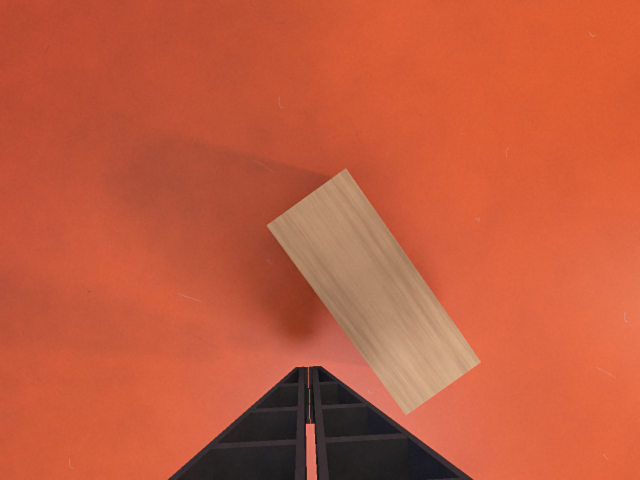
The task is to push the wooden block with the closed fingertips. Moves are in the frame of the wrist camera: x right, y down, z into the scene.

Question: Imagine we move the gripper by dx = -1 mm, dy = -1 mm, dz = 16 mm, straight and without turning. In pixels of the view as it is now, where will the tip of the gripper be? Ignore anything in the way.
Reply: (308, 368)

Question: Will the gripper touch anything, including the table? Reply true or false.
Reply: false
